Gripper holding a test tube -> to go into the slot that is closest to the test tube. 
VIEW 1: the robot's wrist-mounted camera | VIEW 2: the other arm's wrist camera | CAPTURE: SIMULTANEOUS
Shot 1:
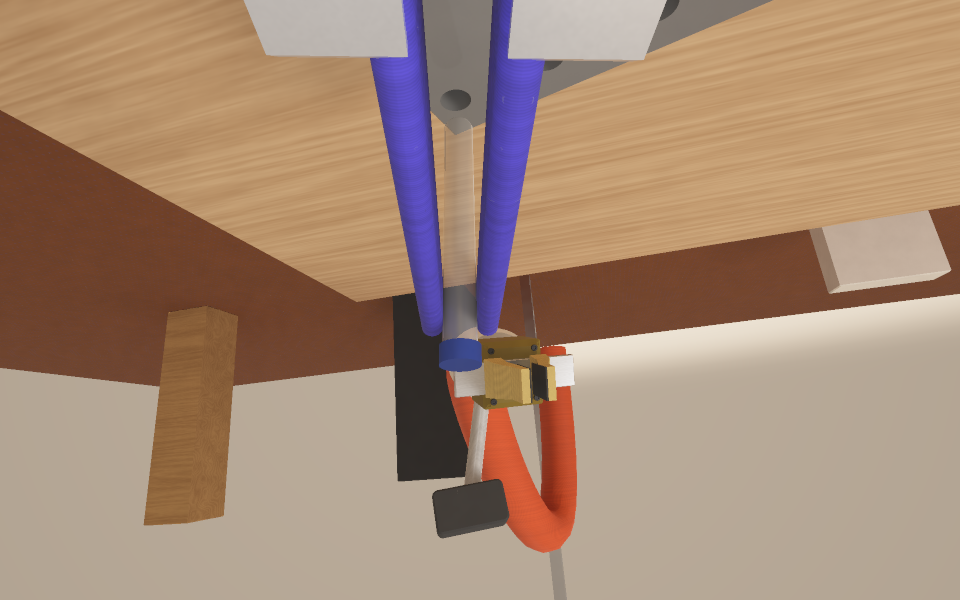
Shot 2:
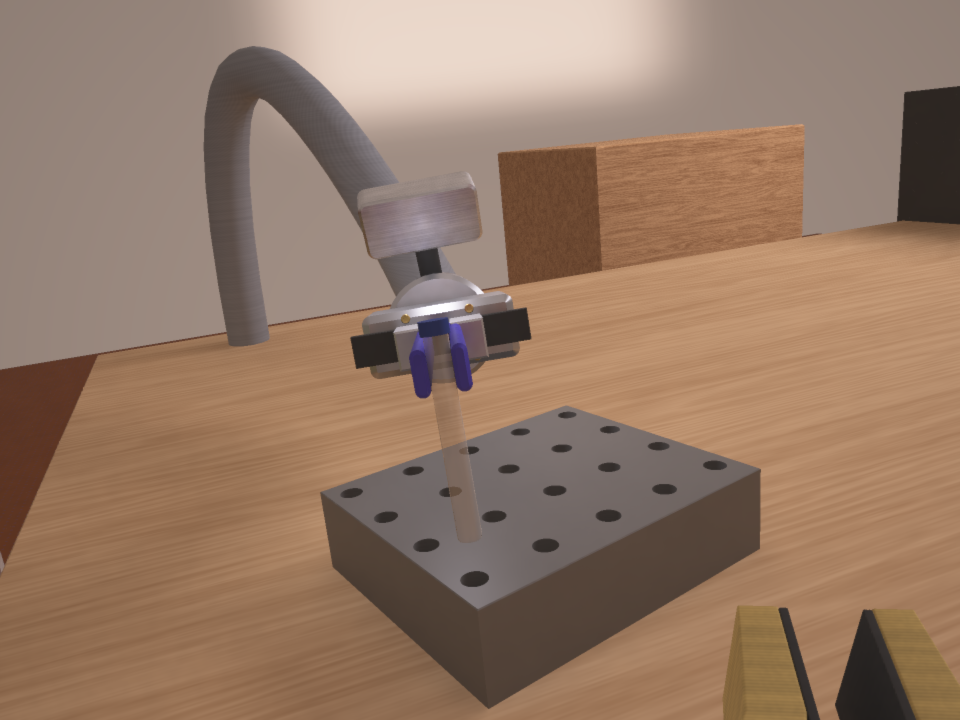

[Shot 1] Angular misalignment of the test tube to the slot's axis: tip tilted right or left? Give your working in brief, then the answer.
Tip at (458, 126)
50 mm back along its center line: (459, 251)
If it were straight, that would be at (468, 261)
The difference has a component of 8.4 px left
At about 3.26 px/mm, that's 8.4 / 3.26 = 2.6 mm
Its rear end leans asin(2.6 / 50) = 3° that way, so its tip points right
Answer: right

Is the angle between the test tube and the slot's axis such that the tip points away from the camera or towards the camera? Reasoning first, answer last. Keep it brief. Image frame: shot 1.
If it were straight, the test tube would be seen about 53° from end-on
It's seen about 45° from end-on
Its rear end leans 53 - 45 = 8° towards the camera, so its tip points away from the camera
Answer: away

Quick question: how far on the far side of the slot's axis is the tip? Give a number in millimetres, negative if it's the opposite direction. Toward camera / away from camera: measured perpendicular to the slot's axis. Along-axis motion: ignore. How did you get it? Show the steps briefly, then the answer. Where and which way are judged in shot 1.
Shot 1: tip at (458, 126), slot at (455, 100)
Shot 2: tip at (470, 538), slot at (474, 578)
Let g be the gap along the axis, d the offset away from shot 1's camera, and s the offset to the right in shot 1
s ≈ 0.3 mm
In shot 1 it looks 8.3 mm out along the axis: 0.77 g + 0.64 d = 8.3
In shot 2 it looks 15.1 mm out along the axis: 0.85 g - 0.52 d + 0.02 s = 15.1
Solving: g = 14.8 mm, d = -4.8 mm
Answer: -4.8
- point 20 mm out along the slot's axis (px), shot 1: (459, 148)
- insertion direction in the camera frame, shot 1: [-0.08, -0.95, 0.29]
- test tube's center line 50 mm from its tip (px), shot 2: (448, 413)
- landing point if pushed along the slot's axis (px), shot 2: (474, 572)
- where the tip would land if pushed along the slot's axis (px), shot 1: (455, 91)
